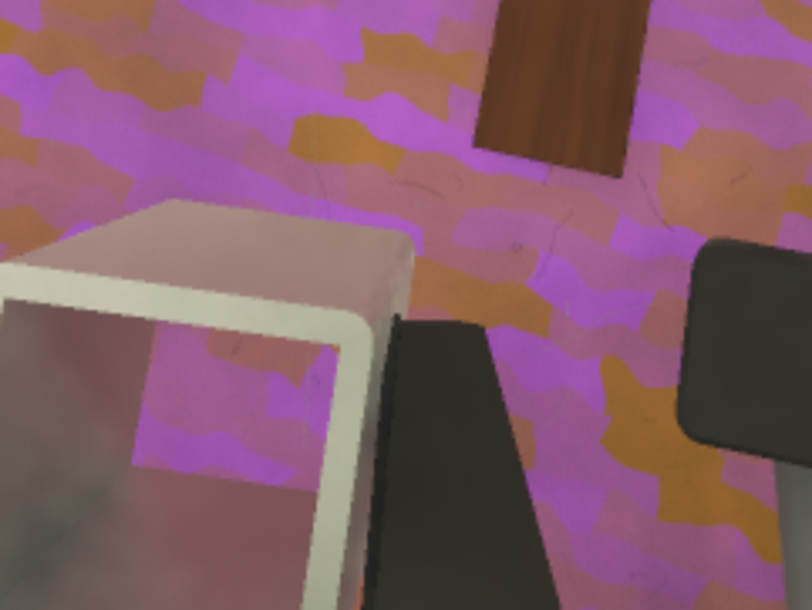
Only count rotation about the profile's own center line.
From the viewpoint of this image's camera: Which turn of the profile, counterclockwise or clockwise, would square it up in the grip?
Counterclockwise
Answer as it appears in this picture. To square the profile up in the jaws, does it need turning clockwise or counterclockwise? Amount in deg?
Counterclockwise, 8°
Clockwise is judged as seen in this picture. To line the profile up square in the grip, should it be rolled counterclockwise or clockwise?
Counterclockwise
